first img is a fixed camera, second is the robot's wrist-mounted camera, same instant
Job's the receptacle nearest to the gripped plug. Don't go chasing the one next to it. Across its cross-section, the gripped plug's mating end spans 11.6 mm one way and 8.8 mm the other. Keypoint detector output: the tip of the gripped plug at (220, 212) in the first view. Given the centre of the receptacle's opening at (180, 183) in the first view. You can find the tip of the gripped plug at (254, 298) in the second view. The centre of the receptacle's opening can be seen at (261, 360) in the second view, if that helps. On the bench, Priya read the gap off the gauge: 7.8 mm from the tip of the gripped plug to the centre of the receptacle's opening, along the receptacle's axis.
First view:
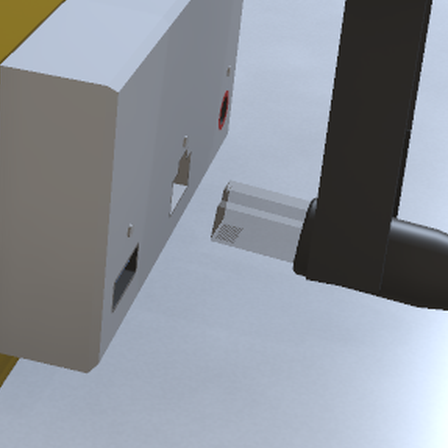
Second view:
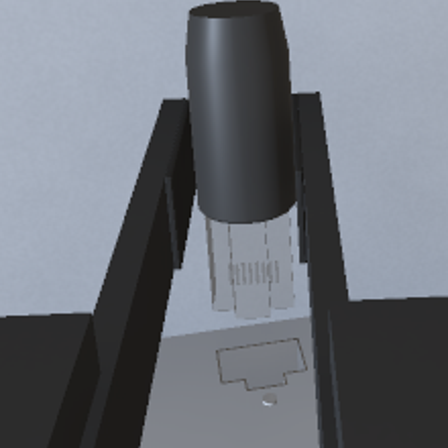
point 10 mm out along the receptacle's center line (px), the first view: (235, 195)
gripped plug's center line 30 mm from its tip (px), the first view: (386, 257)
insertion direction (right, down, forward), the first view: [-0.96, -0.20, 0.19]
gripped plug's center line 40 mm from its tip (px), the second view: (235, 32)
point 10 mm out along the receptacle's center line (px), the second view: (257, 301)
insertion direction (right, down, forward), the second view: [0.05, 0.95, 0.31]
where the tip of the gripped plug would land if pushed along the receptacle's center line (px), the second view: (257, 342)
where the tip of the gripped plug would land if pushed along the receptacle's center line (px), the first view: (178, 204)

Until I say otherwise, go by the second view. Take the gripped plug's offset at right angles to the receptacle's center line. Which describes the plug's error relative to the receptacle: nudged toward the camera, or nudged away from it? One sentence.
It's nudged away from the camera.

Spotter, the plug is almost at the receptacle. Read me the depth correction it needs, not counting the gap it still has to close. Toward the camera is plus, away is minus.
+4.0 mm

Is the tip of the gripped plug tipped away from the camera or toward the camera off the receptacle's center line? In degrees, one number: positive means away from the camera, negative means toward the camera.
-3.7

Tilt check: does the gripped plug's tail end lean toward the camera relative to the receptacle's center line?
no

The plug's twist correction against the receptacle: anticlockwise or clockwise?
The twist correction is anticlockwise.

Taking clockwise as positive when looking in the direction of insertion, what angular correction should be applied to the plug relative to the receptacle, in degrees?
-9.1°

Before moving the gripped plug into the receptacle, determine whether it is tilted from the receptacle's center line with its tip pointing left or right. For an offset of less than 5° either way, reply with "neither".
neither

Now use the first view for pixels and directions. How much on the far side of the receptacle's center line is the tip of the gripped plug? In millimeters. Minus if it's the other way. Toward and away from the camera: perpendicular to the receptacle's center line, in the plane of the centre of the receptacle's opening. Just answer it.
+2.0
